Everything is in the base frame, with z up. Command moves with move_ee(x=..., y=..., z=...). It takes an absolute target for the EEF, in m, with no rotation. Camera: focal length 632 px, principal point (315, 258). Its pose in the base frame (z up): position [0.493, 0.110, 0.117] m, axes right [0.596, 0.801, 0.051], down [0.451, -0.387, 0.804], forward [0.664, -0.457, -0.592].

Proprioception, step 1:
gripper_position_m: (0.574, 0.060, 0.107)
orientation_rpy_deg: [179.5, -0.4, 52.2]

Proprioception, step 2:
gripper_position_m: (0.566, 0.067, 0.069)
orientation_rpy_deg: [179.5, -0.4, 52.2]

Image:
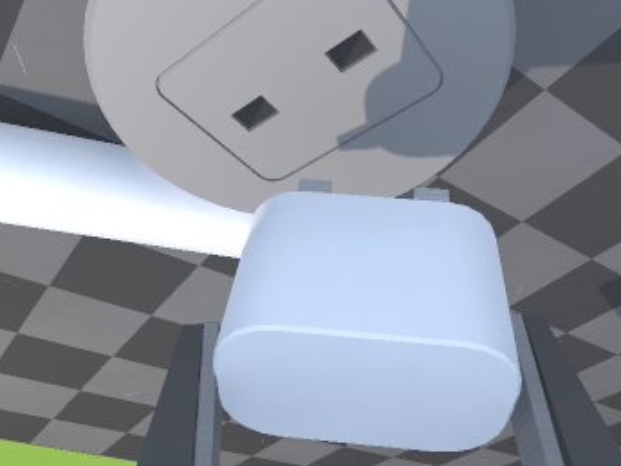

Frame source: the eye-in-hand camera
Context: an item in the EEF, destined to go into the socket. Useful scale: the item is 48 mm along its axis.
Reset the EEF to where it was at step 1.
move_ee(x=0.574, y=0.060, z=0.107)
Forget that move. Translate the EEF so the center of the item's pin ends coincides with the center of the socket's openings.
move_ee(x=0.545, y=0.067, z=0.058)
